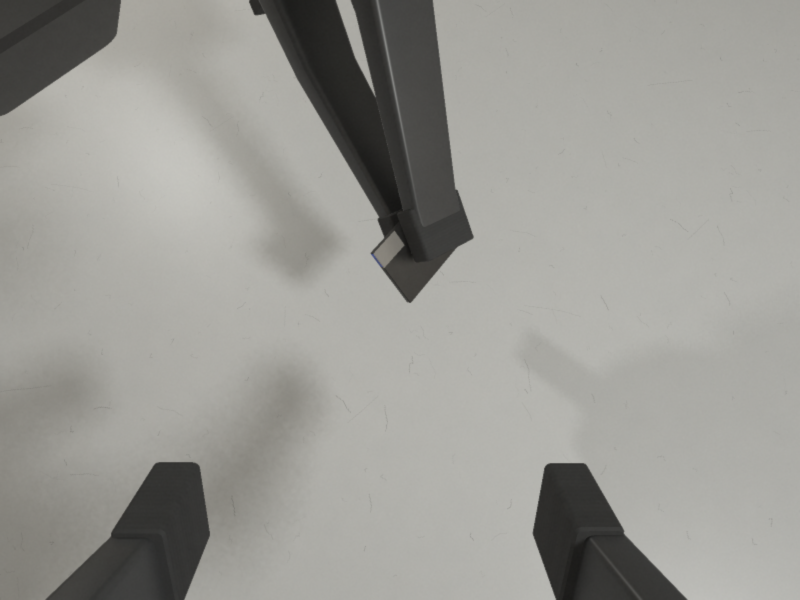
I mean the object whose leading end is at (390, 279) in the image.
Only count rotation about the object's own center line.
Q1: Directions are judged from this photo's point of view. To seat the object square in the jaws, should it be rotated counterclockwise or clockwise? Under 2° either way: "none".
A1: counterclockwise

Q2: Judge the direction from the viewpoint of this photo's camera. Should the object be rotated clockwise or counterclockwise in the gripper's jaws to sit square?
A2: counterclockwise
